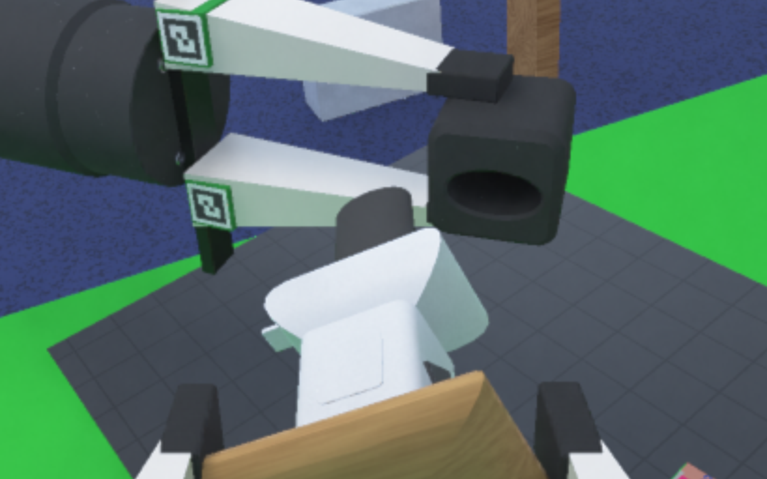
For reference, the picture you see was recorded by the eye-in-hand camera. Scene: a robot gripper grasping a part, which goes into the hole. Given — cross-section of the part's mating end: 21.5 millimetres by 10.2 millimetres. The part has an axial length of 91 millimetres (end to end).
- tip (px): x=373, y=206
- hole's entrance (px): x=492, y=195
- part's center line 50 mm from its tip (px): x=377, y=349
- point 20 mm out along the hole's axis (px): x=478, y=237
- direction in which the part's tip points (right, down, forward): [0.04, -0.59, 0.81]
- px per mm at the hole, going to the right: 3.9
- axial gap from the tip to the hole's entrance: 11 mm
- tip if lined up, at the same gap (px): x=485, y=218
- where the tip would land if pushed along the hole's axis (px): x=384, y=184
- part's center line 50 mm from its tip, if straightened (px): x=307, y=328

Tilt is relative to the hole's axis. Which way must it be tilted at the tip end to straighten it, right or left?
right

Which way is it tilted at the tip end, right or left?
left

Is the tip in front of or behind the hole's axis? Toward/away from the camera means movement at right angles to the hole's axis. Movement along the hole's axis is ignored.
behind

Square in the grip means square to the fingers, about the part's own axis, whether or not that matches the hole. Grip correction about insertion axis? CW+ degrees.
+25°

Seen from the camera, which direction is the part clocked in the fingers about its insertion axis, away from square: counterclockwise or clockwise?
counterclockwise

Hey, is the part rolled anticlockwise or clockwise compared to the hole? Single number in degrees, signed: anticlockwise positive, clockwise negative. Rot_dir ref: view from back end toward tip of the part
24

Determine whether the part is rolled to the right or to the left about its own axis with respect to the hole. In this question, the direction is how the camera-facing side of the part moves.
left
